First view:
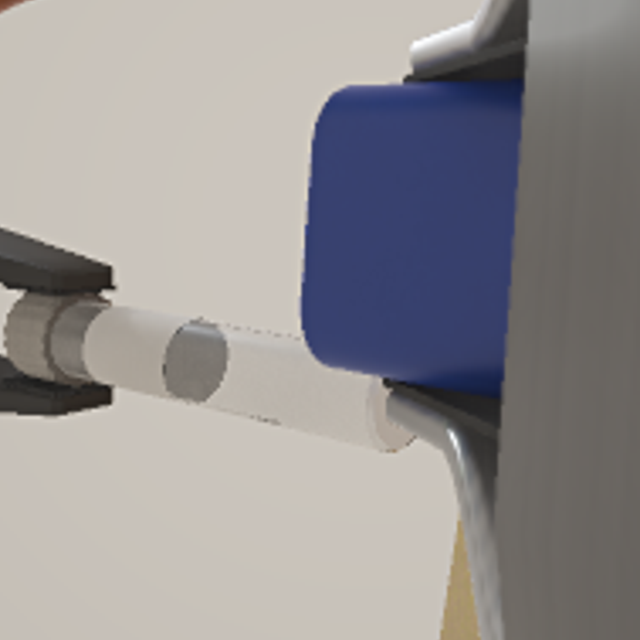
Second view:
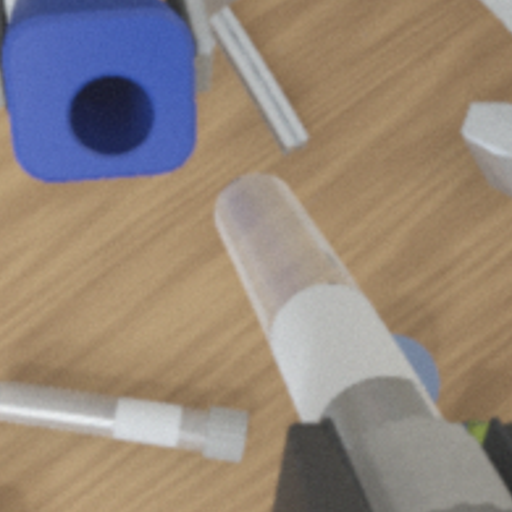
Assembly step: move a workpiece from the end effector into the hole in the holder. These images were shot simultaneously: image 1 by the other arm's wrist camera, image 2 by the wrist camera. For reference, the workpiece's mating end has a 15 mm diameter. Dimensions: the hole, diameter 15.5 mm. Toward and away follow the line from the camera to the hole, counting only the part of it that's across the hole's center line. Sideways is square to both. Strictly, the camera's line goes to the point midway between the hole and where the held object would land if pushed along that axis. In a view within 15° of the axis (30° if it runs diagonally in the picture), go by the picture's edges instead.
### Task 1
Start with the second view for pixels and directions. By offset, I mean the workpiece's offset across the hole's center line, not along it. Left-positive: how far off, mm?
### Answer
-16.0 mm
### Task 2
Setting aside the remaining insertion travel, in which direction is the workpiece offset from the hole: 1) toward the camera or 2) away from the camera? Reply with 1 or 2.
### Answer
2
